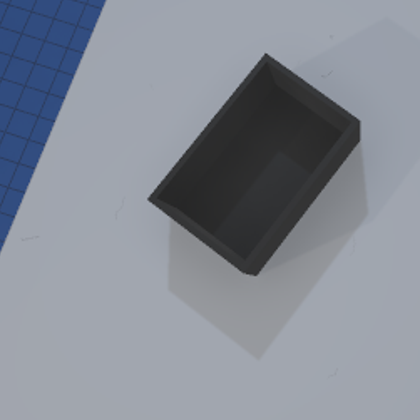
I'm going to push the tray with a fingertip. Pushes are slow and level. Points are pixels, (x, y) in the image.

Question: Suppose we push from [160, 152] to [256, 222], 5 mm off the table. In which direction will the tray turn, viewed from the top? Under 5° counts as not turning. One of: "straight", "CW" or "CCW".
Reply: CCW
